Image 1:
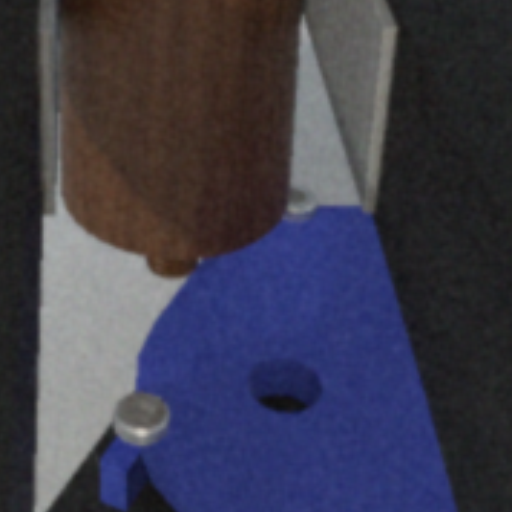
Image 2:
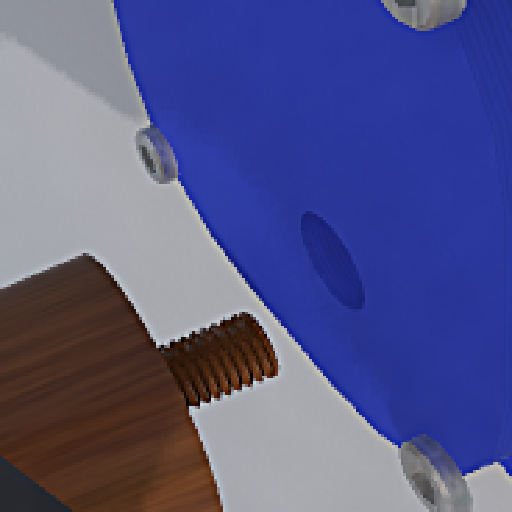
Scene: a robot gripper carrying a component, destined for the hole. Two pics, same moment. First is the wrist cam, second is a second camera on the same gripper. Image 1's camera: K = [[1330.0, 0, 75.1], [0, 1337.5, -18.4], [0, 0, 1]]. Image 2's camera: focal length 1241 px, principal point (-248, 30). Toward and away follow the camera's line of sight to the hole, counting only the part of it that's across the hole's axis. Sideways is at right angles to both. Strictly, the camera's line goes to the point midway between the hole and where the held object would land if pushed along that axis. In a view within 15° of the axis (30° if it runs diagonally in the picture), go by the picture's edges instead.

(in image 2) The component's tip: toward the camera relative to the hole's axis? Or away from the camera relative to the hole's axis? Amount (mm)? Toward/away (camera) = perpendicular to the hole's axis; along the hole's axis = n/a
Away, 19 mm
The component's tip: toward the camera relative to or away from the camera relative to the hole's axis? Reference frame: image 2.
Away
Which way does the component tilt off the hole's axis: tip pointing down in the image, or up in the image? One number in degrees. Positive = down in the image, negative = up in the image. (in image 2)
0
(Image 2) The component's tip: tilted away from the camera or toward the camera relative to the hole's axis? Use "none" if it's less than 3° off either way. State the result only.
none
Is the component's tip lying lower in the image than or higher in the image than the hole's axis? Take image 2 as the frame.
Lower
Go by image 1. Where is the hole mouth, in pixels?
(284, 384)
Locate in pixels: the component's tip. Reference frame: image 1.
(171, 263)
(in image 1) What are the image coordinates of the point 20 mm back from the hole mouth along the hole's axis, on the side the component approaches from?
(297, 226)
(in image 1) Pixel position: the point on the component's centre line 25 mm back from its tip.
(177, 71)
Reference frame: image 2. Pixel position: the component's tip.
(260, 342)
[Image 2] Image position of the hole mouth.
(331, 260)
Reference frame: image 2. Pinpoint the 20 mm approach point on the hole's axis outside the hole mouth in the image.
(74, 365)
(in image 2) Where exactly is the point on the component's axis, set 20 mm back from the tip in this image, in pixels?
(45, 431)
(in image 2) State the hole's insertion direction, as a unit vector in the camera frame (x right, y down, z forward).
[0.93, -0.37, 0.02]
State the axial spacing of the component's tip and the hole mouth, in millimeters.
2 mm
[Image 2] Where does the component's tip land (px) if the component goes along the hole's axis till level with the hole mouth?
(280, 335)
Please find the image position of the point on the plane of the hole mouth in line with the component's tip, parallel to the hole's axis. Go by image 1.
(171, 275)
